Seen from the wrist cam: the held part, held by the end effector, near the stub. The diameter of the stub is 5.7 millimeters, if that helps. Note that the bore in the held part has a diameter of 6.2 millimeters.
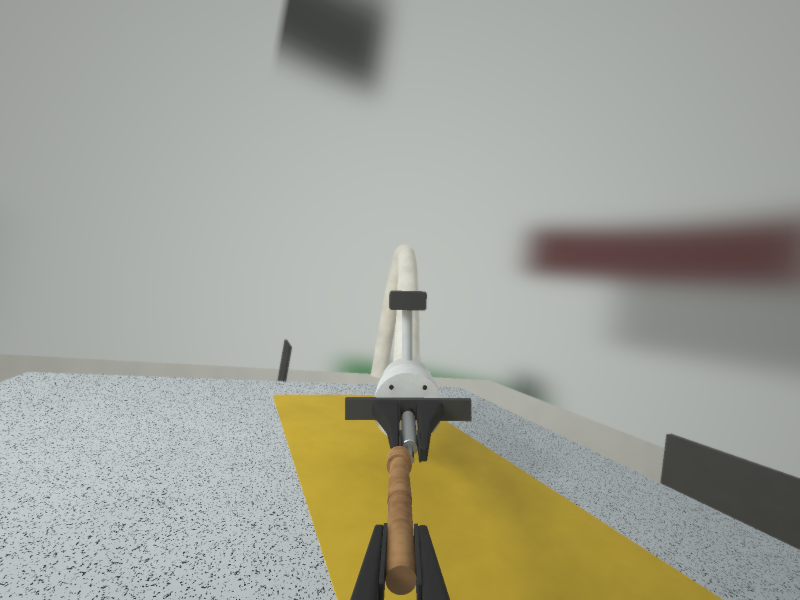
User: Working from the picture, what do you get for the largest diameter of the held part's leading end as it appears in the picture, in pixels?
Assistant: 24
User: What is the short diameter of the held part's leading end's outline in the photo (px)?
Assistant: 23
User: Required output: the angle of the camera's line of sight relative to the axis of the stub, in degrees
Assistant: 29
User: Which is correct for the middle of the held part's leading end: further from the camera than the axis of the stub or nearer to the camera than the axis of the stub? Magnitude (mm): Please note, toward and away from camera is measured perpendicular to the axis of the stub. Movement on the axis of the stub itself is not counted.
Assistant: 8.5 mm nearer
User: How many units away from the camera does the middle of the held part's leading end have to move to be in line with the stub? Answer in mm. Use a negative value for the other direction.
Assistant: 8.5
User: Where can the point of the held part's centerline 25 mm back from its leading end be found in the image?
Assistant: (399, 483)
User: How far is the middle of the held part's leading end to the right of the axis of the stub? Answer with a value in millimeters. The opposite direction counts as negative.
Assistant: -7.6
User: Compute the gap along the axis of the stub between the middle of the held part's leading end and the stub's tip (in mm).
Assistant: 12.3
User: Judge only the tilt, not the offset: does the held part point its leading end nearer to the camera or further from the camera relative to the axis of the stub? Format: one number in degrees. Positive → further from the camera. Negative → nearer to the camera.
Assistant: -3
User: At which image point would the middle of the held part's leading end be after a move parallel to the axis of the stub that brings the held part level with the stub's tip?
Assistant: (399, 448)
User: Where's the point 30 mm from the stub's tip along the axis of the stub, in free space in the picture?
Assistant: (411, 487)
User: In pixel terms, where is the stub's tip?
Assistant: (410, 460)
